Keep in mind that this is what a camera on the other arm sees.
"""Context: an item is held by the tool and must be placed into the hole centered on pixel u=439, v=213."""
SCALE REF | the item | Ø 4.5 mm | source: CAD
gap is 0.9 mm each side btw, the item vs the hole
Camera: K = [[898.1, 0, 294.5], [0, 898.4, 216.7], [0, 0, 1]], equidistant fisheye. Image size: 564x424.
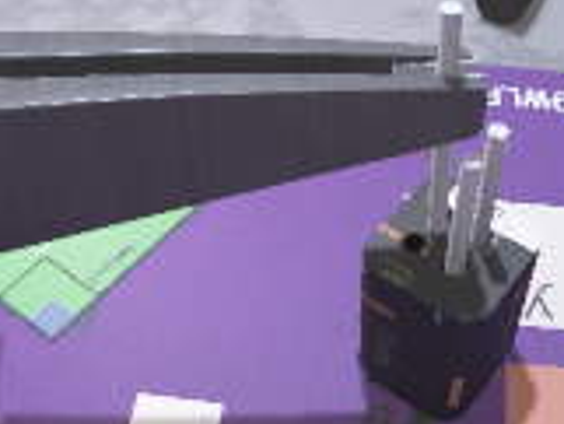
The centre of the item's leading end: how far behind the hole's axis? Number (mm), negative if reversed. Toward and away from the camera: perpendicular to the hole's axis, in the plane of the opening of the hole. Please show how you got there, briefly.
Tip at x=437, y=227, hole at x=439, y=213
Gap along the axis ≈ 1.1 mm
Pushed straight in, it lands at x=436, y=230
Its miss has a component of 16.9 px toward the viewer
Scale that way ≈ 3.11 px/mm
Offset = 16.9 / 3.11 = 5.4 mm
=> -5.4
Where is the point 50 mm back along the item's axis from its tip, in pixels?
x=448, y=58
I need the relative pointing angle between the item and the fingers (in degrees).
88°
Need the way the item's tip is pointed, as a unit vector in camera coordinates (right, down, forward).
[0.07, 0.68, 0.73]
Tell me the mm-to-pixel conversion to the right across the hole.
4.1
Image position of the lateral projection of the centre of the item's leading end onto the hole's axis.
x=440, y=210
